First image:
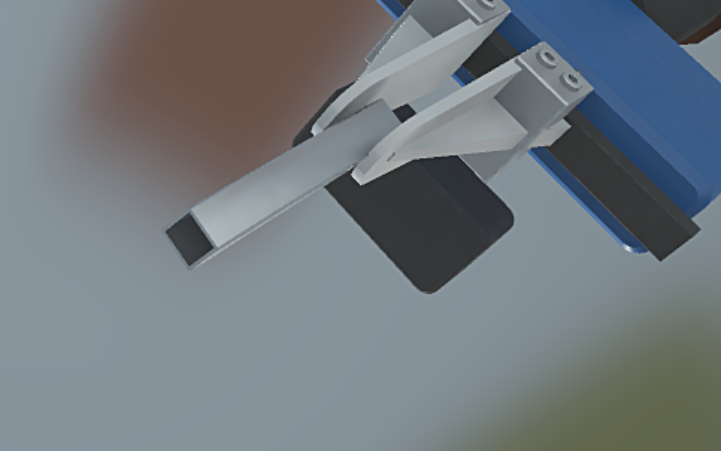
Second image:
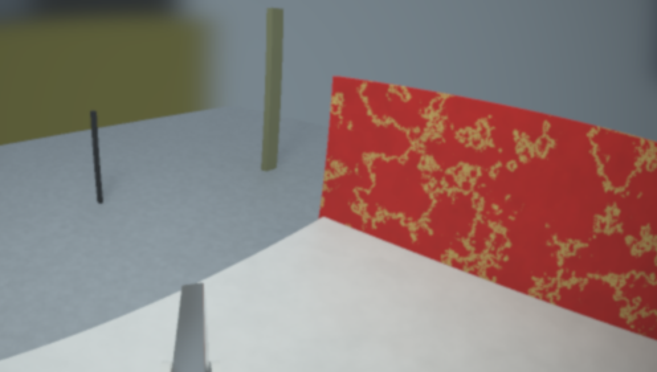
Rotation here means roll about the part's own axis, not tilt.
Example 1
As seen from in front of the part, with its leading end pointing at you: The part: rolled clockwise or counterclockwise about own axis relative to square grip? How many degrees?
9 degrees clockwise

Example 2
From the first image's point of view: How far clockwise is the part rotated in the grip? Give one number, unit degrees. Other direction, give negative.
9

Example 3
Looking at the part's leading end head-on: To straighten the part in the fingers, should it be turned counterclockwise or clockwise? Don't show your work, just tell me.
Counterclockwise
